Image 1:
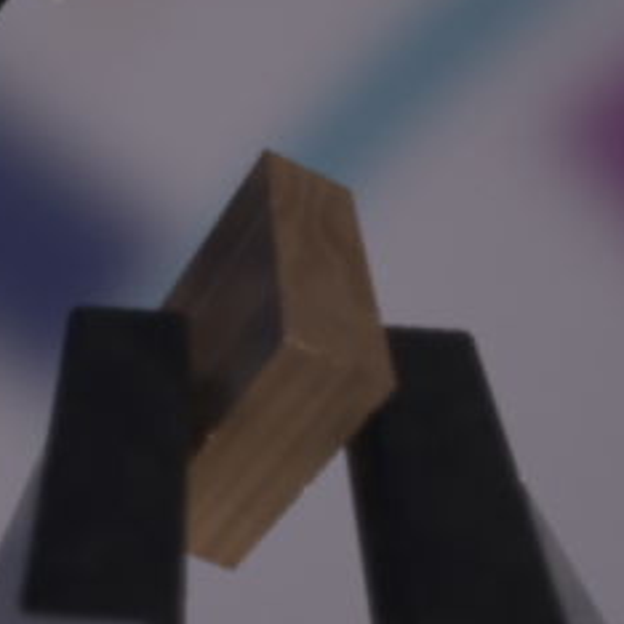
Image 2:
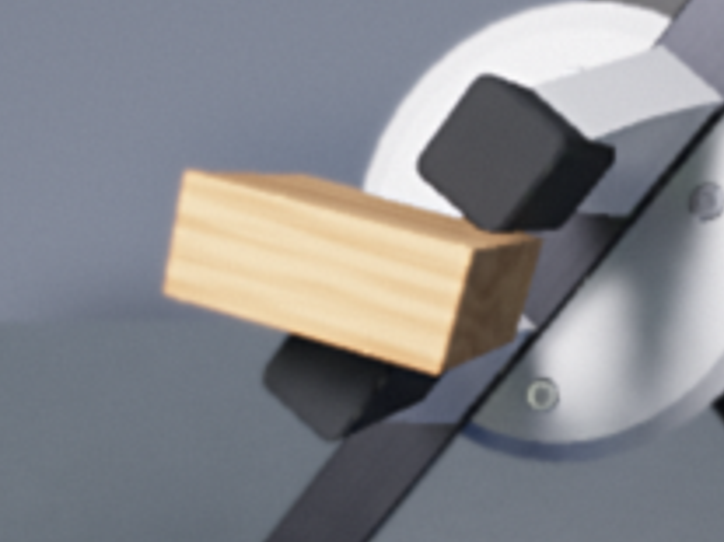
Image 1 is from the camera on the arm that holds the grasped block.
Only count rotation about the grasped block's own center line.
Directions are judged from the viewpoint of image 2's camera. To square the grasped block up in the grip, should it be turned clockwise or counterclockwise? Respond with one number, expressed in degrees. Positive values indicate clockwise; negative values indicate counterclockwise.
+24
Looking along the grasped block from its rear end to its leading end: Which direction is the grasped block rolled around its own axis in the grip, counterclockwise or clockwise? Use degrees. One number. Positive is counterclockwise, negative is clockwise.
-24
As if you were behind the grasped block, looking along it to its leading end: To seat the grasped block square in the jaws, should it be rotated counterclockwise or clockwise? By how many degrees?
24° counterclockwise
